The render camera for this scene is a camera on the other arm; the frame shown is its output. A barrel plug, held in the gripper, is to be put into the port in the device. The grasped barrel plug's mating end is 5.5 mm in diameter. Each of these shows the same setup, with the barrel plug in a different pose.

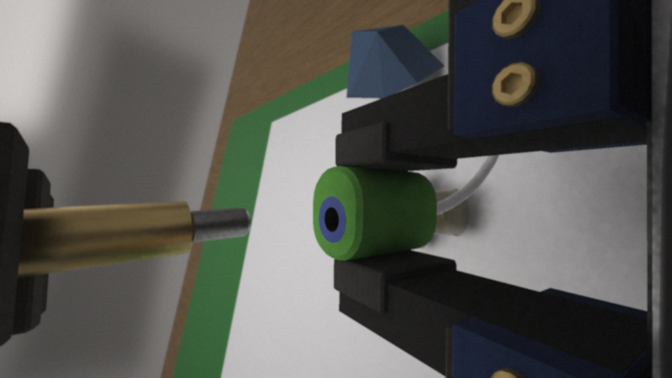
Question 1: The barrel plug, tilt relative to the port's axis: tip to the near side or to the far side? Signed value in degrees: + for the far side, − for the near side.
0.9

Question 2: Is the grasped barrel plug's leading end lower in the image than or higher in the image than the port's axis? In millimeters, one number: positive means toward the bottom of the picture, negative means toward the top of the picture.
-1

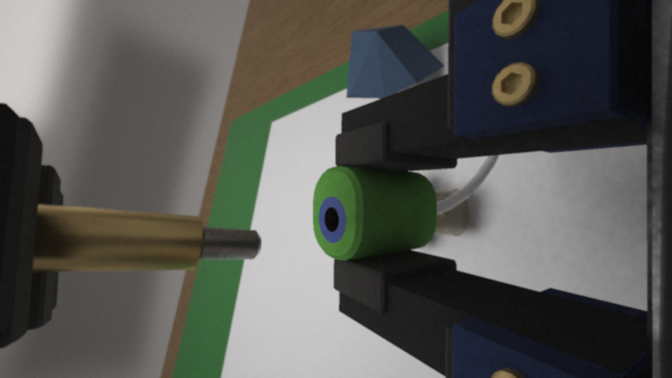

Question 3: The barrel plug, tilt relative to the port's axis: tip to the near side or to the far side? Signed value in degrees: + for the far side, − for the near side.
-0.9

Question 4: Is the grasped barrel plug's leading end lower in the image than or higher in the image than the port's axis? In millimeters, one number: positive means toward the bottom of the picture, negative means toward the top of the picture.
4

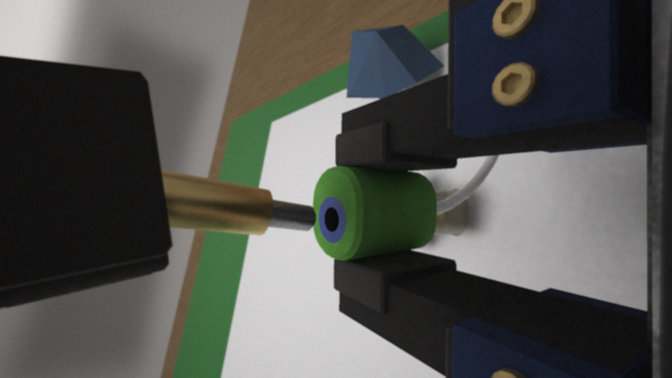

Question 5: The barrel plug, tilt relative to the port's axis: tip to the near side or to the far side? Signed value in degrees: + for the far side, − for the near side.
-0.5

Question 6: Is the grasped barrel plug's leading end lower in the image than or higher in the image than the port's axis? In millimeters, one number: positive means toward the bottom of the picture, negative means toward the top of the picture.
0

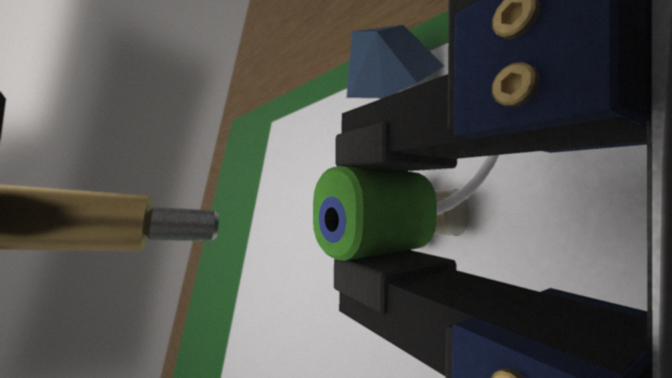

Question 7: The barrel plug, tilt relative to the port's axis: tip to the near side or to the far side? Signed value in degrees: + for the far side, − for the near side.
-10.0

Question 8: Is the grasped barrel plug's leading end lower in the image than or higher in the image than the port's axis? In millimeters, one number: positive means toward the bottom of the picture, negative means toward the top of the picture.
0

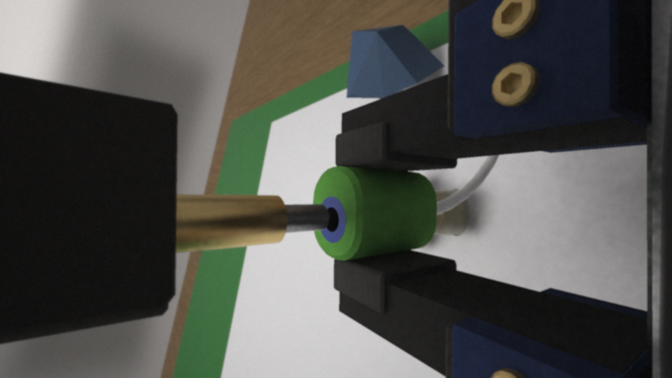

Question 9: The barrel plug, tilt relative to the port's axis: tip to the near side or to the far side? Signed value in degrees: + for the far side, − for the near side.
0.1

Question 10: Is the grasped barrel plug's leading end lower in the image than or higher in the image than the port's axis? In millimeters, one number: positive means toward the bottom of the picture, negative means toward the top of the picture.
-1
